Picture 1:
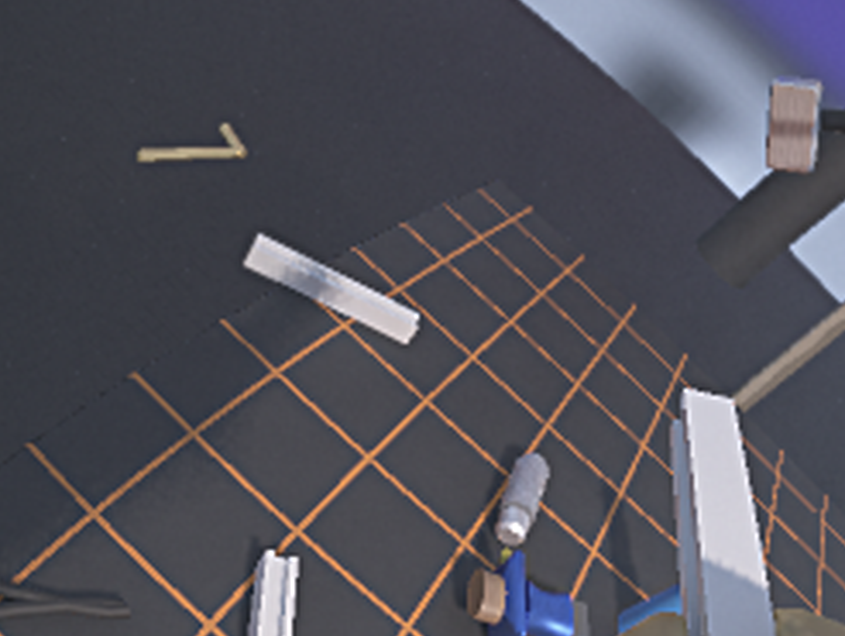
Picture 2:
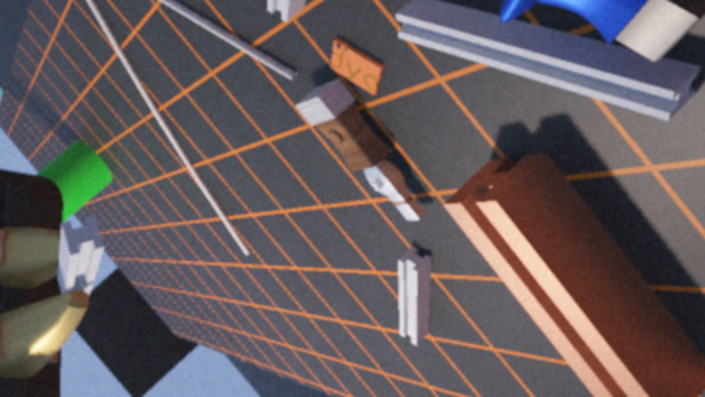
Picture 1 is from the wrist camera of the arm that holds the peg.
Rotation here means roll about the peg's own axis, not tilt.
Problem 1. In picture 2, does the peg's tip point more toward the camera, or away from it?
Toward
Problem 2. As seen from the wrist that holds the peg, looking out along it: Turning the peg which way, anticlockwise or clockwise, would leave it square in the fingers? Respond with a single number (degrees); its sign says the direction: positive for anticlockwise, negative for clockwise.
15.8
